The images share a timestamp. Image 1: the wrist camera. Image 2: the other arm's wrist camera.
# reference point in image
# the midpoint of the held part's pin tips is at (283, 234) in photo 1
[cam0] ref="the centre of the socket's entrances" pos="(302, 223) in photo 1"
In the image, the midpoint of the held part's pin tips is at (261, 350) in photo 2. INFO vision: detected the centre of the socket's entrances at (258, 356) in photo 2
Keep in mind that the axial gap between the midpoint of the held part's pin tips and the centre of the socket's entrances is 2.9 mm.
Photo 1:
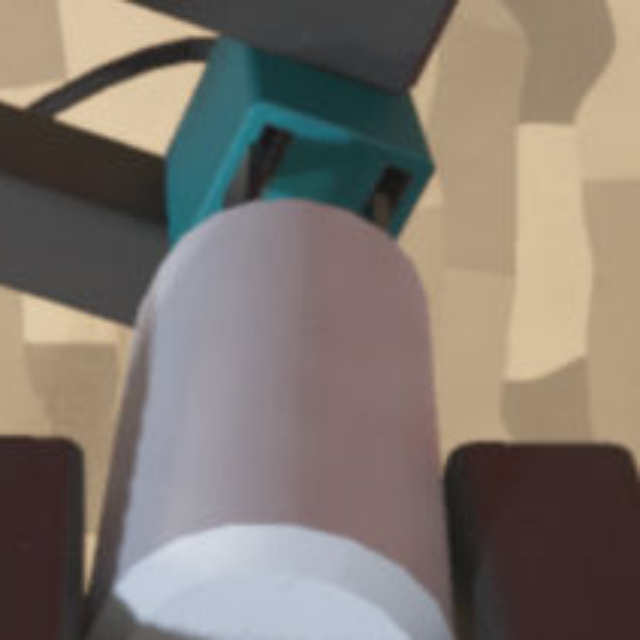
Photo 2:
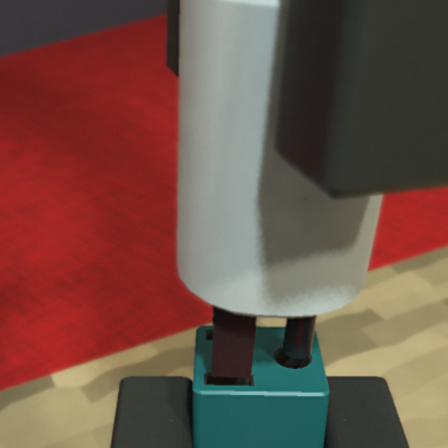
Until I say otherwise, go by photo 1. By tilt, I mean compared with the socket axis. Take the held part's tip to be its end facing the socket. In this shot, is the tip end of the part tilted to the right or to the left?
It's tilted to the right.

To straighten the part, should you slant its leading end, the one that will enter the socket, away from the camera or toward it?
toward

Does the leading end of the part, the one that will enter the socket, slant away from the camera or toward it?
away

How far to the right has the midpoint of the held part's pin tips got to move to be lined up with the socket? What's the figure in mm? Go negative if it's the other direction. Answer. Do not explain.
1.9

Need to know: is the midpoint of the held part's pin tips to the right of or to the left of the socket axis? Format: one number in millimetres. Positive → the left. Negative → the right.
1.9

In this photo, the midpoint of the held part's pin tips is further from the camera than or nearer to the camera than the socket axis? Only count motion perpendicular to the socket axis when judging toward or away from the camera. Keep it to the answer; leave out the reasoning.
nearer

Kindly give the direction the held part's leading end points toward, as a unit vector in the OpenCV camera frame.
[0.10, -0.49, 0.87]

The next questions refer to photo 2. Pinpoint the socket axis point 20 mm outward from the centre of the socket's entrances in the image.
(263, 252)

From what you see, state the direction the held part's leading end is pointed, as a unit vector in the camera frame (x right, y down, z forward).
[-0.03, 0.83, 0.56]

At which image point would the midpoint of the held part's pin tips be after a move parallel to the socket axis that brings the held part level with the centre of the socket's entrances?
(260, 364)

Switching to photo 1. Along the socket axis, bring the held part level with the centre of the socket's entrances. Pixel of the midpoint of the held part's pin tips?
(281, 218)

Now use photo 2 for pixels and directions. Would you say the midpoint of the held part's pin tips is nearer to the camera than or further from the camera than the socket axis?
nearer

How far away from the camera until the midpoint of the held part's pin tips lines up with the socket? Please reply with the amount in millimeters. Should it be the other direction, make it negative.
2.1
